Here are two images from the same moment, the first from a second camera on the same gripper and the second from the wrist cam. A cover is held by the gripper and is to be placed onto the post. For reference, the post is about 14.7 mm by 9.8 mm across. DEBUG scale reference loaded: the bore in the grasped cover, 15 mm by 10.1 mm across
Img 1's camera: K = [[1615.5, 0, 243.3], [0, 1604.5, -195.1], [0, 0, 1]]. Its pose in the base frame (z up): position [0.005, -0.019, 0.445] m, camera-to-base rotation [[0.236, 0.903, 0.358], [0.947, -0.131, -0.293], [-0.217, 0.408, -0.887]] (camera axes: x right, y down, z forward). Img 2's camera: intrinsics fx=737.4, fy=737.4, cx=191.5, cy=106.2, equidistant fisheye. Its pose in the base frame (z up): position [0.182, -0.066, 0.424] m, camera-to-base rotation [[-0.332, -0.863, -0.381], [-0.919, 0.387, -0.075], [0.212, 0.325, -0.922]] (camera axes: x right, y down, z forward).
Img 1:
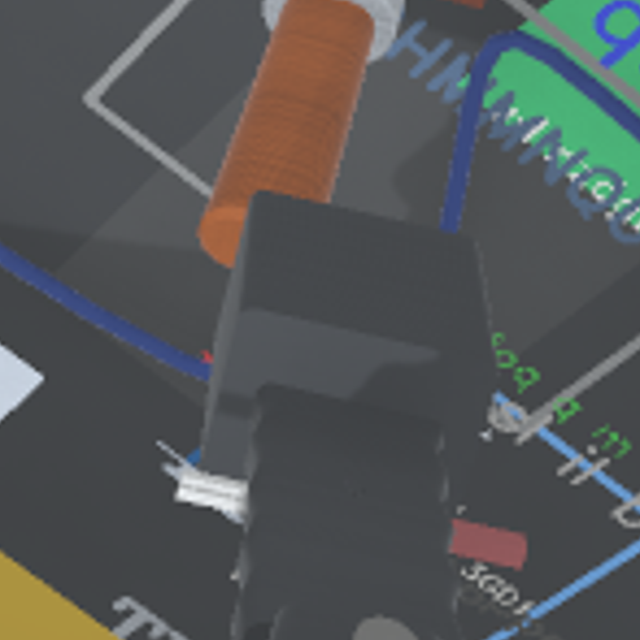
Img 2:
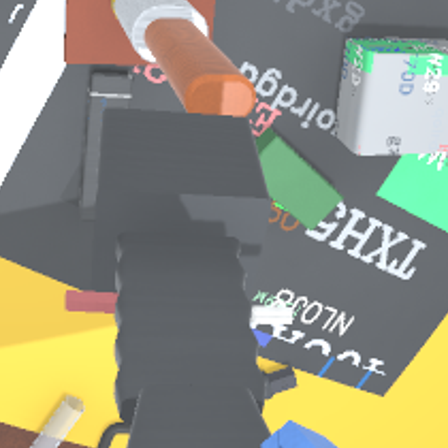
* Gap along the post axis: 11.6 mm
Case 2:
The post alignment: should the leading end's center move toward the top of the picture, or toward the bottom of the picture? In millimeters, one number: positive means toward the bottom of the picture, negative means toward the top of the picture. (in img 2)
-6.9
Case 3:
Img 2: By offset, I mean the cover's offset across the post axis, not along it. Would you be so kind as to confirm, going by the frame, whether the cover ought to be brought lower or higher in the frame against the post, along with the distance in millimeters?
Higher, 6.9 mm
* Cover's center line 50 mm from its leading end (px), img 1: (348, 622)
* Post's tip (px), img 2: (222, 100)
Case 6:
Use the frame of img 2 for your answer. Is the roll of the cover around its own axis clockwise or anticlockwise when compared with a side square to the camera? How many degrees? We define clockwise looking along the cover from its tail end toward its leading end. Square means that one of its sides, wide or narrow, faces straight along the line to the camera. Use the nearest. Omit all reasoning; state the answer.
Clockwise, 10 degrees
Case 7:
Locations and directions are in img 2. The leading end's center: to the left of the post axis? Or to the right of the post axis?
Left
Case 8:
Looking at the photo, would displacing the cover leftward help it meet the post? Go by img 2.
No
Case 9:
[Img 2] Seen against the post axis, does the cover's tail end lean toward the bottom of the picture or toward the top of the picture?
Down
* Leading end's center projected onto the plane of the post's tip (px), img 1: (360, 227)
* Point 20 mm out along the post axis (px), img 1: (216, 365)
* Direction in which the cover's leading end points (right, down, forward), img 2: [-0.07, -0.50, 0.86]
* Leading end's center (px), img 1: (345, 293)
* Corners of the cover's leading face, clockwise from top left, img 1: (253, 185), (482, 237), (434, 397), (212, 347)
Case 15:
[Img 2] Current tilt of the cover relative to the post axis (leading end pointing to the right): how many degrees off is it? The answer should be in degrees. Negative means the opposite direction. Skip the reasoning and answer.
8
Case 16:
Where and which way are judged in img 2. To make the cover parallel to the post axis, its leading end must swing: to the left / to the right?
Left
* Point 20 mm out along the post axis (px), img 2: (251, 137)
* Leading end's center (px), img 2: (171, 161)
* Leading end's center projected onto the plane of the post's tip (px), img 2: (159, 138)
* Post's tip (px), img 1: (254, 249)
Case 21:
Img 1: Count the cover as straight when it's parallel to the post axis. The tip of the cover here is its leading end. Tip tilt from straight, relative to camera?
11° away from the camera.
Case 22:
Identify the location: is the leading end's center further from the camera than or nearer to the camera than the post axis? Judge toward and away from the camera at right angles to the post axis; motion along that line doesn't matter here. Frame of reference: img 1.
Nearer
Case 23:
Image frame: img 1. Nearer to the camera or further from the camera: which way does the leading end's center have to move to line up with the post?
Further
